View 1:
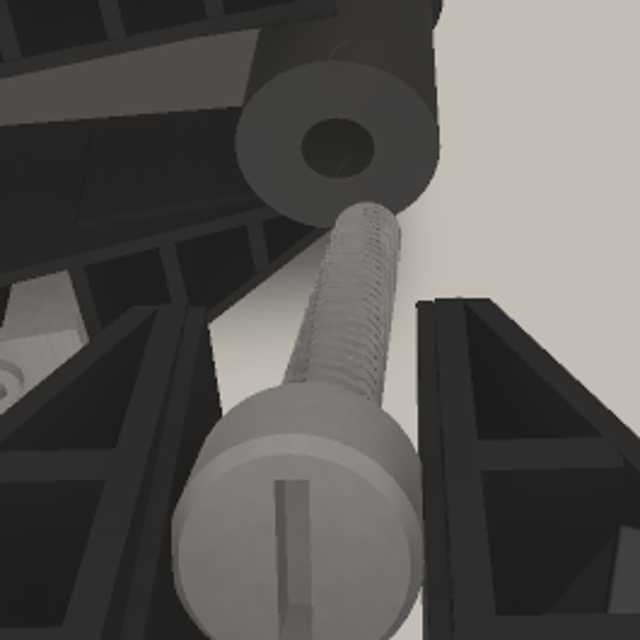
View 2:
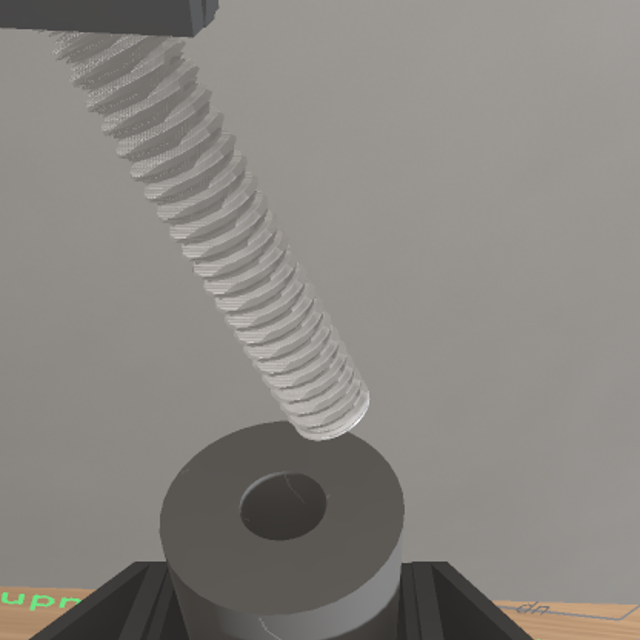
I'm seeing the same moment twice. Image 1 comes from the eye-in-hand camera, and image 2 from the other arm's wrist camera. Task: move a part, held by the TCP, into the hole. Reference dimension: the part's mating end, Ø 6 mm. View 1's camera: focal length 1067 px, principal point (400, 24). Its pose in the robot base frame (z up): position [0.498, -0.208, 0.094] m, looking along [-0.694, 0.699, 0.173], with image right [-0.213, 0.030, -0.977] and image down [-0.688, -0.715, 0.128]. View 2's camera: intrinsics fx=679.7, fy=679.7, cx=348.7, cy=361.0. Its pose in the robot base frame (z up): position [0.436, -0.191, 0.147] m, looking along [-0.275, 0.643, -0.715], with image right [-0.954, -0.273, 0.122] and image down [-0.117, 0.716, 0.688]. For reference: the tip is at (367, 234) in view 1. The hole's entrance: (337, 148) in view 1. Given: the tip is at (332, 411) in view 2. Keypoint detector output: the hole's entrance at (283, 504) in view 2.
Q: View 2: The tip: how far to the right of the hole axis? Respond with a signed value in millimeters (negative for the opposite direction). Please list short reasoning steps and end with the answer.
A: Tip at (332, 411), hole at (283, 504)
Gap along the axis ≈ 7.2 mm
Pushed straight in, it lands at (335, 479)
Its miss has a component of 53.6 px right
Scale that way ≈ 13.15 px/mm
Offset = 53.6 / 13.15 = 4.1 mm
So: 4.1
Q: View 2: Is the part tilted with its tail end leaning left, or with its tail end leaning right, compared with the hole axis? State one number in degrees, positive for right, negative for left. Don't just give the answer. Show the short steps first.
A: Tip at (332, 411)
20 mm back along its center line: (186, 161)
If it were straight, that would be at (323, 131)
The difference has a component of 140.0 px left
At about 18.93 px/mm, that's 140.0 / 18.93 = 7.4 mm
Its tail end leans asin(7.4 / 20) = 22° that way, so its tip points right
So: -22
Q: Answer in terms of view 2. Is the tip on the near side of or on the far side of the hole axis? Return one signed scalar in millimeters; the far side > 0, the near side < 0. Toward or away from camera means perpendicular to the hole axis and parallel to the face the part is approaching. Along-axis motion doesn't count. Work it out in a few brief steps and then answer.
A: View 2: tip at (332, 411), hole at (283, 504)
View 1: tip at (367, 234), hole at (337, 148)
Let g be the gap along the axis, d the offset away from view 2's camera, and s the offset to the right in view 2
s ≈ 4.1 mm
In view 2 it looks 6.0 mm out along the axis: 0.64 g + 0.77 d - 0.05 s = 6.0
In view 1 it looks 3.0 mm across the axis (right is positive): 0.96 d + 0.26 s = 3.0
Solving: g = 7.3 mm, d = 2.0 mm
So: 2.0
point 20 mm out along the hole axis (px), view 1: (324, 311)
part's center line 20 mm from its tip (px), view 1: (345, 333)
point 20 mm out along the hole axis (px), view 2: (258, 274)
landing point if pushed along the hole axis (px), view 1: (369, 181)
